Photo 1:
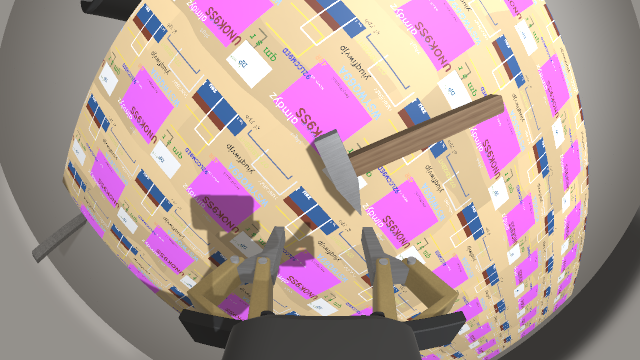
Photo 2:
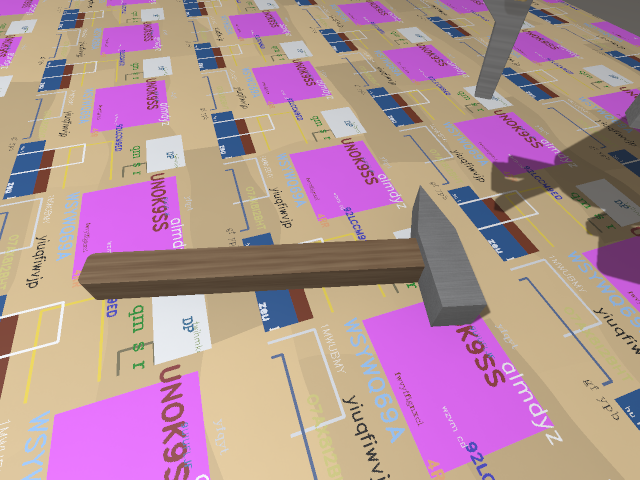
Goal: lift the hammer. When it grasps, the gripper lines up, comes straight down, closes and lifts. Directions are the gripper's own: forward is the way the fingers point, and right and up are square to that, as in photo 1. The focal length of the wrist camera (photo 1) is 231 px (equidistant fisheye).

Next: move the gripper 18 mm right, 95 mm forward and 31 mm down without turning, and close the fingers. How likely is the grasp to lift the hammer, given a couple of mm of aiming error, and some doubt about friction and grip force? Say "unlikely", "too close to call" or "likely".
too close to call
